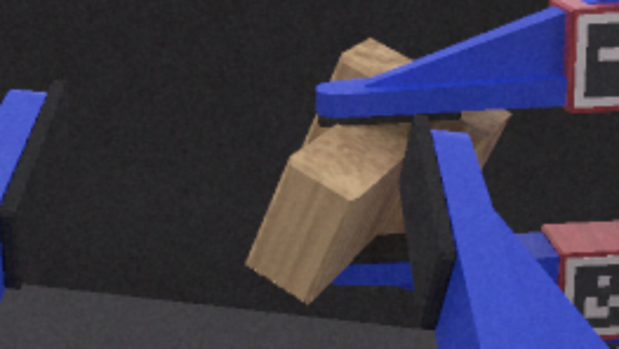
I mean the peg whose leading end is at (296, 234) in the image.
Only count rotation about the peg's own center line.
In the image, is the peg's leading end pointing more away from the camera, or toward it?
Toward

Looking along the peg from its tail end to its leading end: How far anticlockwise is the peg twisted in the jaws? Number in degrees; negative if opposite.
25

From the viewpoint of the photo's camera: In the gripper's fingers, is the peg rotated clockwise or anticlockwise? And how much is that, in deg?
25 degrees clockwise
